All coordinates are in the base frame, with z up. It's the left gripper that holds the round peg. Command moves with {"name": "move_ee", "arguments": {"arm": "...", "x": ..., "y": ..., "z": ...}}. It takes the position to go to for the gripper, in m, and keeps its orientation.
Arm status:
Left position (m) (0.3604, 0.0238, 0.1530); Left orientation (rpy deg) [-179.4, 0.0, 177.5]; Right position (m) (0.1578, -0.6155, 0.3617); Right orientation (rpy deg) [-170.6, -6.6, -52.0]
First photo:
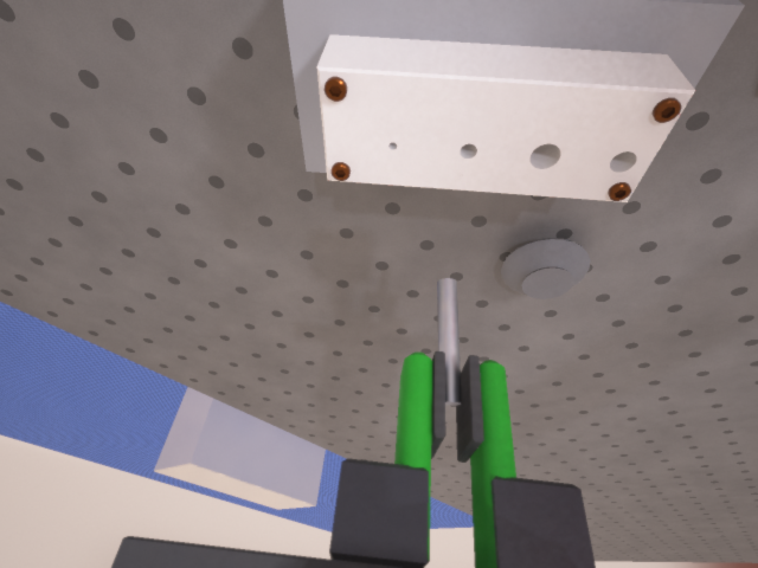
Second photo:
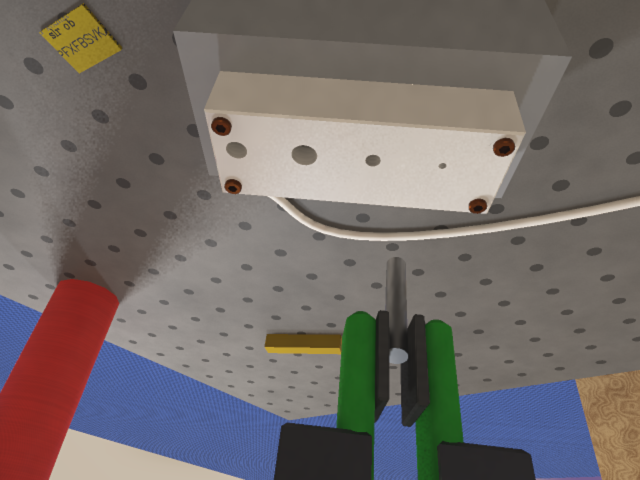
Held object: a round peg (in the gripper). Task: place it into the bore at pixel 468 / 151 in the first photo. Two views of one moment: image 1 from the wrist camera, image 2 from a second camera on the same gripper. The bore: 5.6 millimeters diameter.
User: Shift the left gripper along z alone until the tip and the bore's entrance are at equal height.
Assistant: {"name": "move_ee", "arguments": {"arm": "left", "x": 0.3604, "y": 0.0238, "z": 0.1027}}

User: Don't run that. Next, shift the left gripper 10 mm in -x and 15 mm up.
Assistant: {"name": "move_ee", "arguments": {"arm": "left", "x": 0.3504, "y": 0.0238, "z": 0.1680}}
